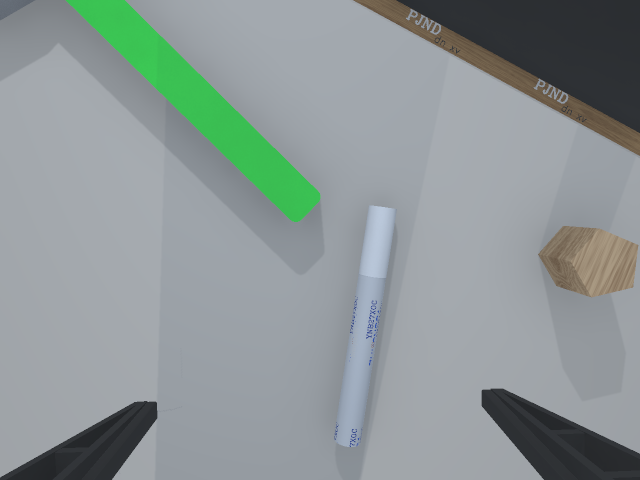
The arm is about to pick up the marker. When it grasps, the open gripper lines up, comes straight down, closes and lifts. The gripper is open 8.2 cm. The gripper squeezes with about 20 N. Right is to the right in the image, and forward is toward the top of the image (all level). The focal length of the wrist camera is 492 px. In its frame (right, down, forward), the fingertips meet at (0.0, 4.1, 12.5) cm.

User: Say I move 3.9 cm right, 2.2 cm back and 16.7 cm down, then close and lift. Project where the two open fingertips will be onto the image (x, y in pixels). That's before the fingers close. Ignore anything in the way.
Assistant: (312, 330) and (449, 325)

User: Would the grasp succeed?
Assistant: Yes
